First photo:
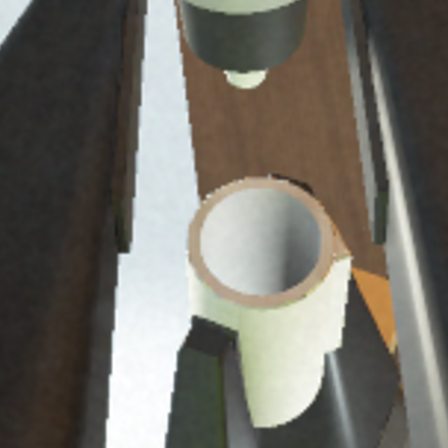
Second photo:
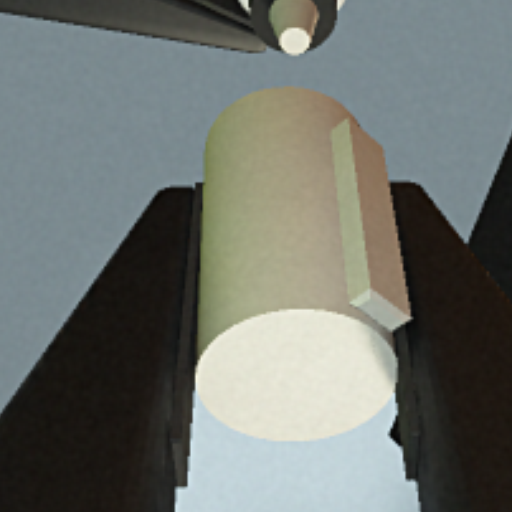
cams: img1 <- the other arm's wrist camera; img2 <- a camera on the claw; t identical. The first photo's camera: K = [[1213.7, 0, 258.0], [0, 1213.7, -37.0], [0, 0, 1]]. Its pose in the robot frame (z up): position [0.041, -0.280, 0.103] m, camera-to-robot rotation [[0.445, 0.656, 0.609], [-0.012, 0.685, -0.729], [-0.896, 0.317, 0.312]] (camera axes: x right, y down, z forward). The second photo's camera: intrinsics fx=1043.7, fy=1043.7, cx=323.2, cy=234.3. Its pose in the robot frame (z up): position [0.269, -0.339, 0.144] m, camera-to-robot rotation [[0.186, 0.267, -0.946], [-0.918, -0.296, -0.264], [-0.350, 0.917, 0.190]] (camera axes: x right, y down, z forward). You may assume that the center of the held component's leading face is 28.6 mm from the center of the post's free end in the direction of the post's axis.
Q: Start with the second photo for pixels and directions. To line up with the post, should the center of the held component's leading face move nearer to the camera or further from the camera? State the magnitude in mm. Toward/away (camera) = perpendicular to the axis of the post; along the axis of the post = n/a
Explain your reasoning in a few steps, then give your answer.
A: The second photo: leading end at (285, 152), post at (294, 41)
The first photo: leading end at (261, 239), post at (246, 72)
Let g be the gap along the axis, d the offset away from the second photo's camera, and s the offset to the right in the second photo
s ≈ -1.6 mm
In the second photo it looks 12.4 mm out along the axis: 0.5 g + 0.87 d + 0.01 s = 12.4
In the first photo it looks 20.2 mm out along the axis: 0.64 g - 0.34 d - 0.69 s = 20.2
Solving: g = 28.7 mm, d = -2.2 mm
So: 2.2 mm further

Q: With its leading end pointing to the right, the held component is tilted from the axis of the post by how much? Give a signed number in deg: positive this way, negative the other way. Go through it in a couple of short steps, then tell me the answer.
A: Leading end at (285, 152)
30 mm back along its center line: (295, 350)
If it were straight, that would be at (290, 343)
The difference has a component of 5.1 px to the right
At about 10.85 px/mm, that's 5.1 / 10.85 = 0.5 mm
Its tail end leans asin(0.5 / 30) = 1° that way, so its leading end points to the left
So: -1

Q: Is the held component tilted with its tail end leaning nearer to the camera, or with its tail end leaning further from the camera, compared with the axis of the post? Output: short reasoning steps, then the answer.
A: If it were straight, the held component would be seen about 36° from end-on
It's seen about 38° from end-on
Its tail end leans 38 - 36 = 2° further from the camera, so its leading end points nearer to the camera
So: Further

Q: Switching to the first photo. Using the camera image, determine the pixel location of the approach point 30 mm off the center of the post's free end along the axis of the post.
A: (251, 229)

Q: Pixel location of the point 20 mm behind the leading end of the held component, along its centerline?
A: (259, 318)

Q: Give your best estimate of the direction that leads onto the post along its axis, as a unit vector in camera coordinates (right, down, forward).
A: [-0.01, -0.71, -0.71]

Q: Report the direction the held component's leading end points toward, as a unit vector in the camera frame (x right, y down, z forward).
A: [0.01, -0.69, -0.73]

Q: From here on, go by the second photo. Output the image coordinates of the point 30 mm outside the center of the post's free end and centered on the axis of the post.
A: (300, 173)

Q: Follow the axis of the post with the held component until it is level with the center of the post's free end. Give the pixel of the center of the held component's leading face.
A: (282, 28)

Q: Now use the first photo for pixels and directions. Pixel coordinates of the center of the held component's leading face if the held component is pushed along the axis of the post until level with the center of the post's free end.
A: (257, 90)
